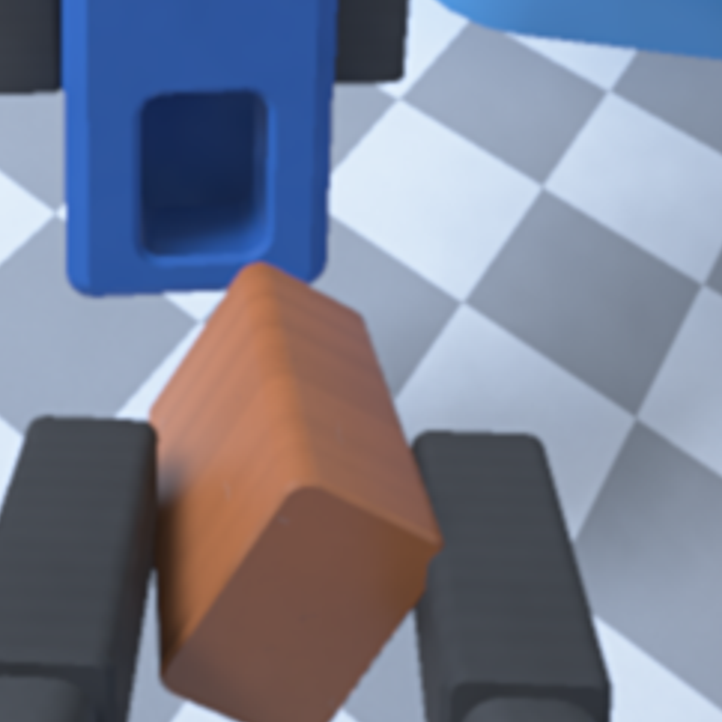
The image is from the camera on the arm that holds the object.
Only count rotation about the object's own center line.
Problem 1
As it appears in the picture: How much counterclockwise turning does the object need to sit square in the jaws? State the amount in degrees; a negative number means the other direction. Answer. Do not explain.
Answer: 32
